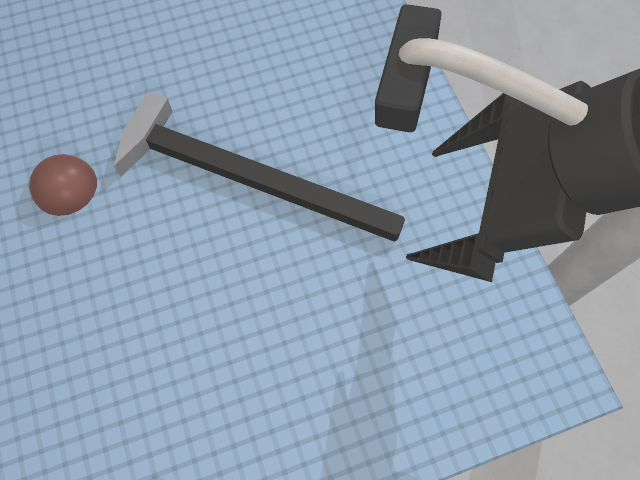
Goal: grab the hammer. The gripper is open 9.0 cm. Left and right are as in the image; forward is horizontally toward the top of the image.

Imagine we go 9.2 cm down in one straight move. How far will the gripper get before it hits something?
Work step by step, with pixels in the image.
Path of the gripper's tip: (421, 203) to (405, 245)
Height above the table: 7.2 cm to -2.0 cm
After 7.1 cm, a finger hits the table at (422, 193).
Answer: About 7.1 cm
